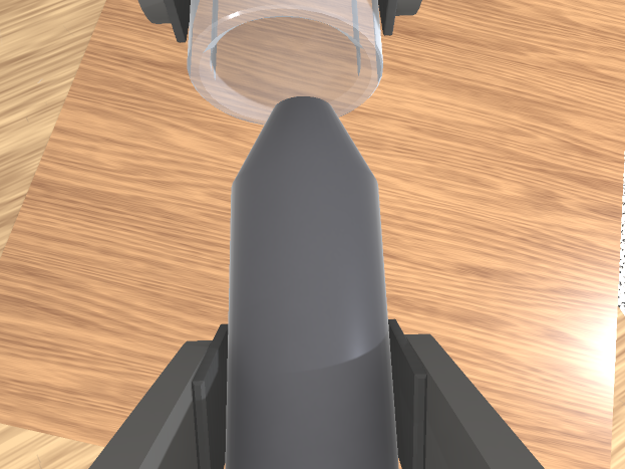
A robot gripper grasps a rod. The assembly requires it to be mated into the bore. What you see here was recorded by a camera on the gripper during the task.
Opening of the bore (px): x=286, y=79
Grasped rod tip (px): x=302, y=113
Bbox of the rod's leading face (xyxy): [272, 96, 333, 128]
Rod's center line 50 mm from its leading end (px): x=309, y=361
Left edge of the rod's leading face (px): x=272, y=113
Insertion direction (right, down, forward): [-0.03, -0.96, 0.27]
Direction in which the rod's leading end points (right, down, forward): [-0.03, -0.96, 0.27]
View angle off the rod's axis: 59 degrees
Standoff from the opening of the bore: 0.40 cm
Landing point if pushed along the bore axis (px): x=302, y=96
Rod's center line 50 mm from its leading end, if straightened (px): x=308, y=361
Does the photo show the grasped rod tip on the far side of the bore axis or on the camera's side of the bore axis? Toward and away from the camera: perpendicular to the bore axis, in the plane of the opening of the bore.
Far side
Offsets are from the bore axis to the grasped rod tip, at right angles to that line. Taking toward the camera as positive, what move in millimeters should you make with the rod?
6.2 mm
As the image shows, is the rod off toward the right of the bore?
Yes
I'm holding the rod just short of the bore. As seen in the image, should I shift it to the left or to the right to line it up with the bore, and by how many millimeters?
To the left, 3.2 mm
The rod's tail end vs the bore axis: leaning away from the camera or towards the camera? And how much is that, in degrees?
0 degrees
